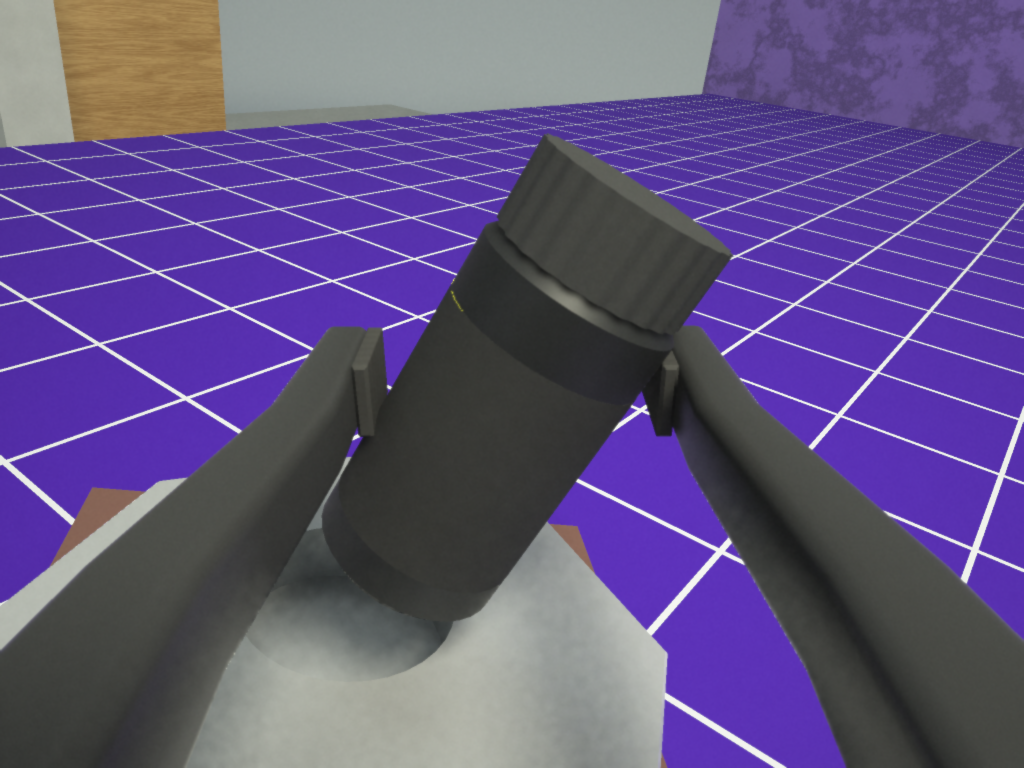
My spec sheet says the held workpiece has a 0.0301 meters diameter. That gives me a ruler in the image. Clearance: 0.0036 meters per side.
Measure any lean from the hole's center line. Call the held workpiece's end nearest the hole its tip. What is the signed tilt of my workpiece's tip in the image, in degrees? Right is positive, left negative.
-18°

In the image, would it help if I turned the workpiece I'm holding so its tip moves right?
Yes

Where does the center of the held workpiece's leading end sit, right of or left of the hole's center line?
right

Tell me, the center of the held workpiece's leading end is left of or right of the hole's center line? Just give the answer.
right

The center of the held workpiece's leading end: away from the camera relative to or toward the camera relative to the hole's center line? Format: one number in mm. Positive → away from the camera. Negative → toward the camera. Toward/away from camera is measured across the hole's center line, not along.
-5.0

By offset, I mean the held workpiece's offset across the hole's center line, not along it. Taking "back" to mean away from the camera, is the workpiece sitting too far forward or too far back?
too far forward

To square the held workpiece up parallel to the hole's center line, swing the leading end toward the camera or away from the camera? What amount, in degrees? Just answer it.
0°

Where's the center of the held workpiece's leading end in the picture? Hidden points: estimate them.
(404, 554)

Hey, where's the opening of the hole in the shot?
(348, 595)

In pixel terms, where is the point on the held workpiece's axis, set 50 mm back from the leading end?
(572, 297)

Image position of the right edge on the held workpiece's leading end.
(475, 585)

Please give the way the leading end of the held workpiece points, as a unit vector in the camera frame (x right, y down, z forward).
[-0.50, 0.78, 0.37]

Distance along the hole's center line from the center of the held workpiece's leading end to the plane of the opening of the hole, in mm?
14.6 mm

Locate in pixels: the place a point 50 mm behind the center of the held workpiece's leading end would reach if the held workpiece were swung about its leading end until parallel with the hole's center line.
(463, 258)

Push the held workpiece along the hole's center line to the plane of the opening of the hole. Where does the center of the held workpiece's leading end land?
(391, 622)

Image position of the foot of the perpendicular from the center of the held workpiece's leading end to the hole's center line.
(359, 527)
